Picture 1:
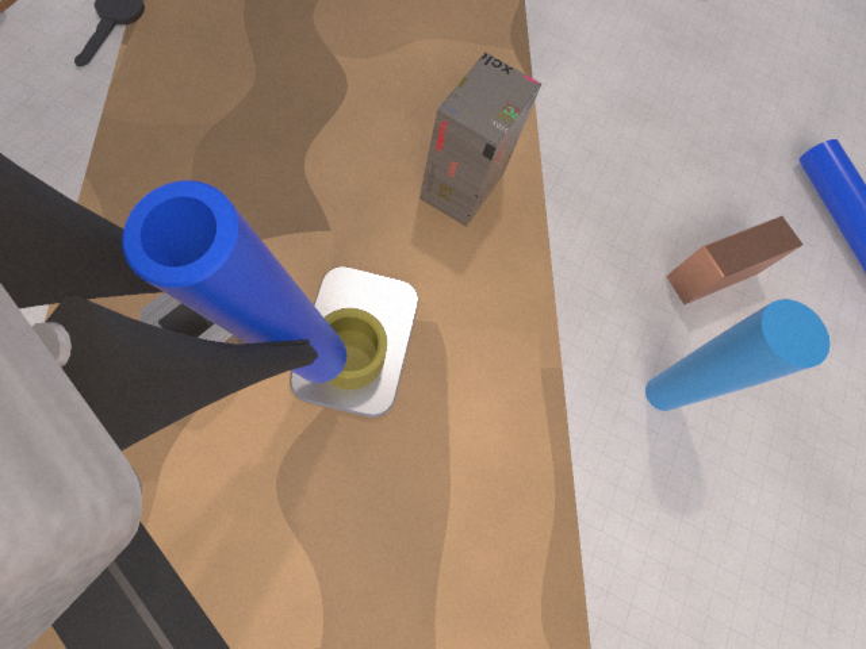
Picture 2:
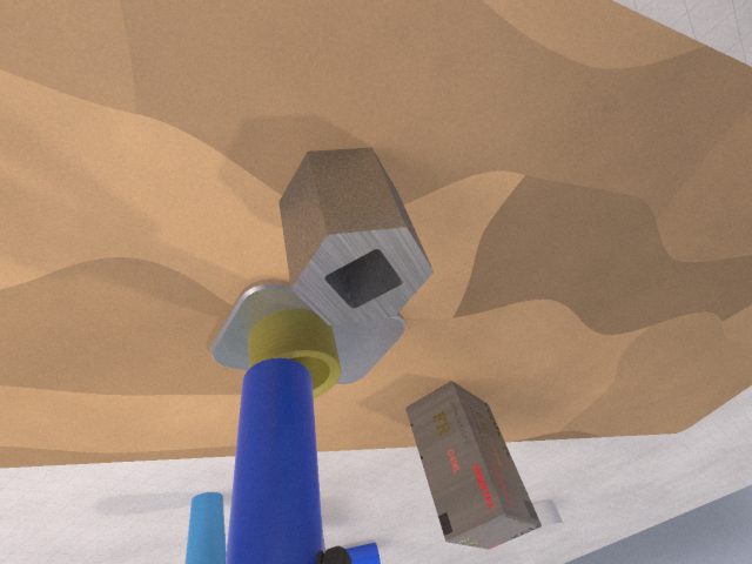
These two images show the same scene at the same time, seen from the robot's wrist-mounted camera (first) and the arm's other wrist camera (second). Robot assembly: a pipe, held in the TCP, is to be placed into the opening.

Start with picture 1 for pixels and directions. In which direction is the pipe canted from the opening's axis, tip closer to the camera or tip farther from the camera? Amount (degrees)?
5.8 degrees farther
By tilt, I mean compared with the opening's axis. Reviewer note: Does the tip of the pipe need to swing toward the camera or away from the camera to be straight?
The tip needs to swing 5.8° toward the camera.
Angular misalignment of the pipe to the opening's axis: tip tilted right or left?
right
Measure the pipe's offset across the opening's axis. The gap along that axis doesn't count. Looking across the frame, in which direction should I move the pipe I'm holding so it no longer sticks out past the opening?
To the right.
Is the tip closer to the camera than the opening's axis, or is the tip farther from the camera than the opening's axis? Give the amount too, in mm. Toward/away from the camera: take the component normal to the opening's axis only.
7.2 mm closer
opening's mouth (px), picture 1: (350, 341)
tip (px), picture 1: (320, 356)
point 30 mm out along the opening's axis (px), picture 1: (350, 309)
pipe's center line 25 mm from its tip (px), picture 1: (301, 339)
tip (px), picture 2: (277, 383)
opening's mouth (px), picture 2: (296, 379)
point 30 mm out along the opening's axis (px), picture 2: (309, 478)
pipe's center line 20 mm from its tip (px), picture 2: (277, 446)
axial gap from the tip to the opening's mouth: 8.0 mm
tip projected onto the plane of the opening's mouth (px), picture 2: (275, 358)
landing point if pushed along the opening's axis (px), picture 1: (321, 363)
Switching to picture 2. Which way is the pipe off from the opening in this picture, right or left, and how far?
Left, 5.4 mm
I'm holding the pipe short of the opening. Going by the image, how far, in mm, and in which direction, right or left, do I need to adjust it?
5.4 mm, right
